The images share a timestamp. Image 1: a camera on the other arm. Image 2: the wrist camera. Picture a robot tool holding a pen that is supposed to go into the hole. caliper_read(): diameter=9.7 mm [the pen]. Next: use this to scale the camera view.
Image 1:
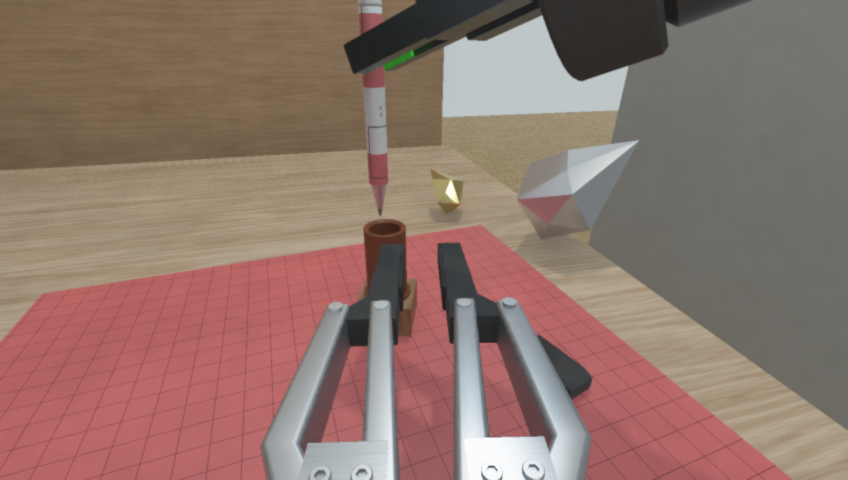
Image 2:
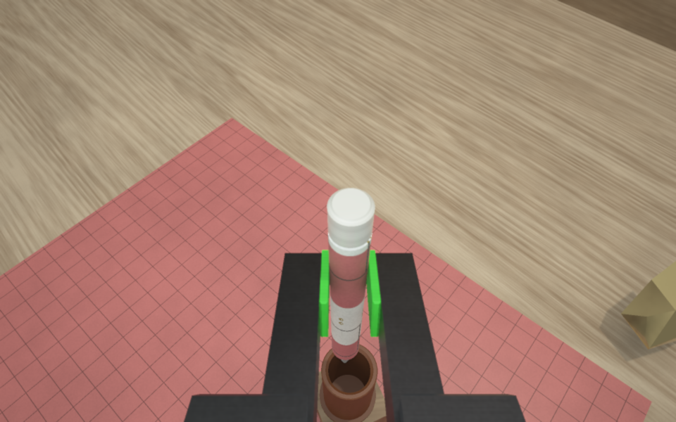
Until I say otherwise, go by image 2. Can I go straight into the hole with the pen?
Yes. It's lined up and straight, so push it straight in.
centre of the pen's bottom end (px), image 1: (380, 215)
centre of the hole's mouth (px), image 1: (384, 227)
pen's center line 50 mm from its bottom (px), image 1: (375, 116)
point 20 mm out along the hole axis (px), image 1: (383, 191)
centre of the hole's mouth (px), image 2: (349, 369)
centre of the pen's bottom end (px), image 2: (344, 361)
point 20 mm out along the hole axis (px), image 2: (350, 353)
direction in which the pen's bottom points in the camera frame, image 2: [0.00, 0.58, 0.81]
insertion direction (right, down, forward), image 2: [0.00, 0.58, 0.81]
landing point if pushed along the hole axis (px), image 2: (344, 367)
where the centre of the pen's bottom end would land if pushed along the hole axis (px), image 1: (380, 228)
